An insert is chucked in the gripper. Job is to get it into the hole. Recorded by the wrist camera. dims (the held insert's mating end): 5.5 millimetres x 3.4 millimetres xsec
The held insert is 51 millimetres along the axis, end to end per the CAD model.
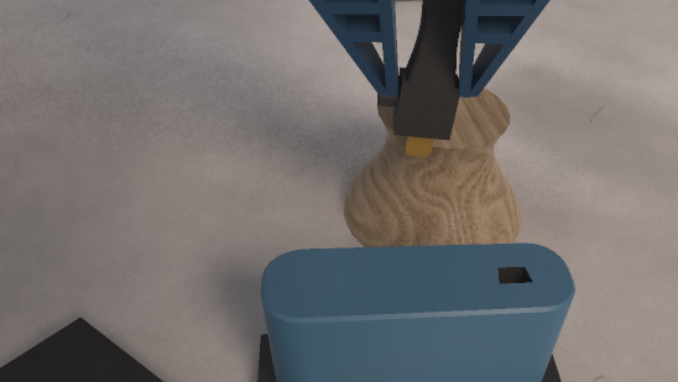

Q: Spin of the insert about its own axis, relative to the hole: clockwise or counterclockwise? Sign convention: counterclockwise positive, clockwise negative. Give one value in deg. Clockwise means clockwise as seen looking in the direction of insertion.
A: -1
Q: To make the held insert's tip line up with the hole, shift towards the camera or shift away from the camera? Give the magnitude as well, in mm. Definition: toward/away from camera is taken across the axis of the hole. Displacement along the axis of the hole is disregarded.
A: Towards, 33 mm
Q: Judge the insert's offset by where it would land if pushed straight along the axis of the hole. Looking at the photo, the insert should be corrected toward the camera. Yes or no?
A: Yes
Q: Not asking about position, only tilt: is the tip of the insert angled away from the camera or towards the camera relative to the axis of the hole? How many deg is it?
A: Towards, 2 degrees
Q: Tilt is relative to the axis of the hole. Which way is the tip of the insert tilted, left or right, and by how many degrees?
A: Left, 5 degrees
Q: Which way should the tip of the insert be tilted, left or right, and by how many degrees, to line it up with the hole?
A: Right, 5 degrees
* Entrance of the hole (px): (513, 275)
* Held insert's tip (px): (416, 153)
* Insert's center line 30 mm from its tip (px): (442, 11)
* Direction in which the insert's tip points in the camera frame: [-0.19, 0.67, 0.72]
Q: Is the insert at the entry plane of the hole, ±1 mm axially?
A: Yes
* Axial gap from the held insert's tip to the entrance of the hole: 0 mm
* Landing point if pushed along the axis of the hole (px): (416, 154)
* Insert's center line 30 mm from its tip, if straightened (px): (427, 10)
